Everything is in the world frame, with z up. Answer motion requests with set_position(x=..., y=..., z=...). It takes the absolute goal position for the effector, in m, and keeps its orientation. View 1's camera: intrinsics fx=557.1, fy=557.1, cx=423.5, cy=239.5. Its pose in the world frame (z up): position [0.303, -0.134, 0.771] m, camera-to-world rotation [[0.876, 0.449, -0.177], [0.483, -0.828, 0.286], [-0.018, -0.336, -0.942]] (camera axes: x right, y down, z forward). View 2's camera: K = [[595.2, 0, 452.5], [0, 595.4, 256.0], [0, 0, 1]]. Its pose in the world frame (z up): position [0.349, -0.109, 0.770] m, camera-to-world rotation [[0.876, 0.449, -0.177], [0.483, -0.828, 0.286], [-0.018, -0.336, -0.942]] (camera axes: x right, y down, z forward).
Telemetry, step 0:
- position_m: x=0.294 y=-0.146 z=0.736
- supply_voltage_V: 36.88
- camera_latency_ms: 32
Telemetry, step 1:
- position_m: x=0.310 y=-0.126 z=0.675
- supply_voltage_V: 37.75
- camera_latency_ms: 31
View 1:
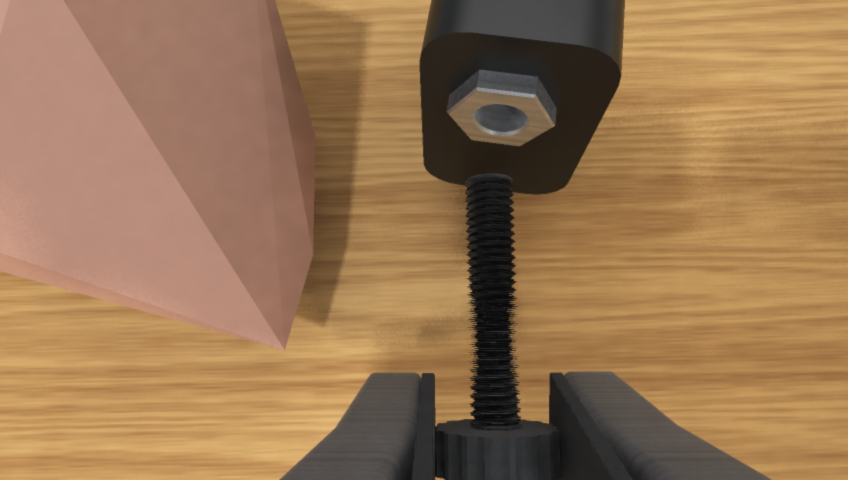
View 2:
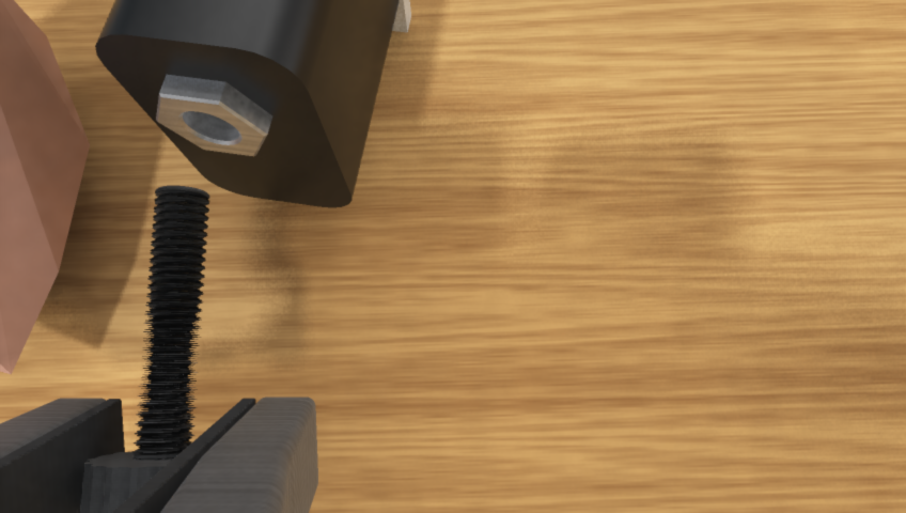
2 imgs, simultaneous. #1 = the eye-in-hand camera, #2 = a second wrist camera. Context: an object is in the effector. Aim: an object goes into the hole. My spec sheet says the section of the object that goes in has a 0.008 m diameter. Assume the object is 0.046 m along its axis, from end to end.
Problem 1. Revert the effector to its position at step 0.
set_position(x=0.294, y=-0.146, z=0.736)
